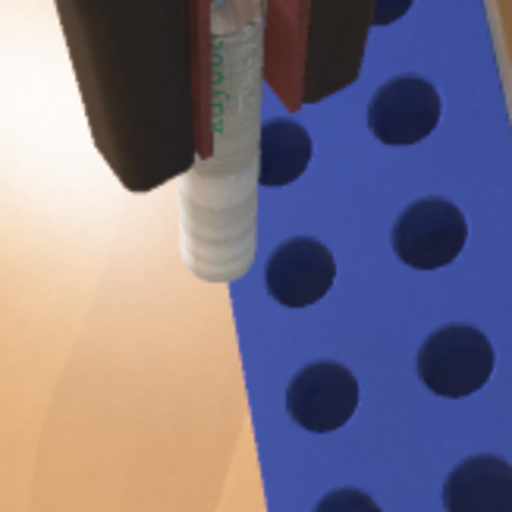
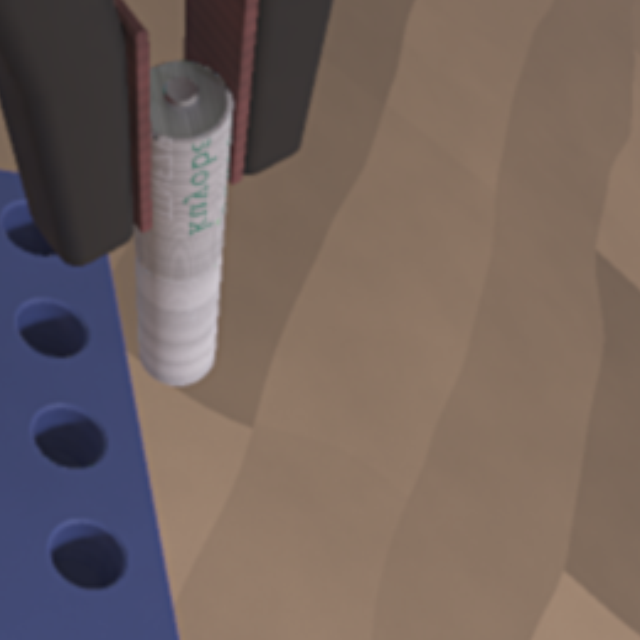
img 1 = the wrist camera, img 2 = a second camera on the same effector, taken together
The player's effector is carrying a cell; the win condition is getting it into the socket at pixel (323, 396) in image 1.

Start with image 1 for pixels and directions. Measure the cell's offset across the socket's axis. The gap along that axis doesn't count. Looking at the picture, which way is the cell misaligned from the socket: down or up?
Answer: Up
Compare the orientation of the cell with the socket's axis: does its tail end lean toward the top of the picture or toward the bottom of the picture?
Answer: up
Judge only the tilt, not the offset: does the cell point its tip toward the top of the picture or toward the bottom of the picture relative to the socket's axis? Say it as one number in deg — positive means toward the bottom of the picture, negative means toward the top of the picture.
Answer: 9
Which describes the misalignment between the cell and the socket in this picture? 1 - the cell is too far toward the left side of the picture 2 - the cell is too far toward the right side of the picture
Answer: 1
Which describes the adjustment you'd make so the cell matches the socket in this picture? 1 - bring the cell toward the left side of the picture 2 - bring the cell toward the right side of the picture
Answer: 2
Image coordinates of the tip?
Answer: (218, 252)
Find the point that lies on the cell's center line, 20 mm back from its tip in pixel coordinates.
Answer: (217, 155)
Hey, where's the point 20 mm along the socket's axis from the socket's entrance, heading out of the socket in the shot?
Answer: (294, 355)
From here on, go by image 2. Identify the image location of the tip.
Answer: (176, 353)
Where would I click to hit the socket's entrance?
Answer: (69, 436)
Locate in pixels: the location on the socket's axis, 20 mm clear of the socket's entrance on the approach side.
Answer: (100, 354)
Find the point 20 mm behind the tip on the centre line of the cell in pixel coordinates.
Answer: (178, 257)
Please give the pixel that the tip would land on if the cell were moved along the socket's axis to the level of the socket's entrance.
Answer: (111, 496)
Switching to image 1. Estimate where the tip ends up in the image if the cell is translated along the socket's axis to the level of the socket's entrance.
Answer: (280, 340)
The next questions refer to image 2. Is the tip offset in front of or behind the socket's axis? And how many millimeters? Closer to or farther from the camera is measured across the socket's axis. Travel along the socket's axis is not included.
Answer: 8.0 mm in front
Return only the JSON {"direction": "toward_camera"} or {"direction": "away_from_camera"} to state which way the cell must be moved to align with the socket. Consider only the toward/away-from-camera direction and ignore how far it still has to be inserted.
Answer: {"direction": "away_from_camera"}
